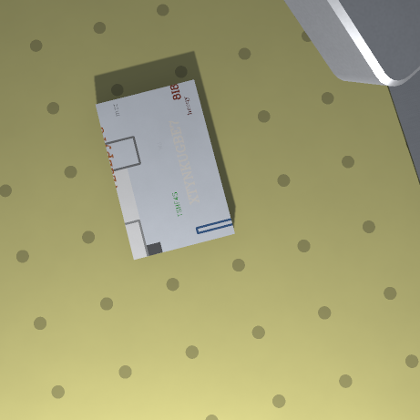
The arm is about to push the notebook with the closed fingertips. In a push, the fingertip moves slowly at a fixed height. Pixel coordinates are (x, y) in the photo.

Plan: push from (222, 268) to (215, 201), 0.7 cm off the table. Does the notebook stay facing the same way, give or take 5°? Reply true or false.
false

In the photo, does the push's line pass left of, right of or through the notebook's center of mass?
Right of it

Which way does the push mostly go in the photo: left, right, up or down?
up
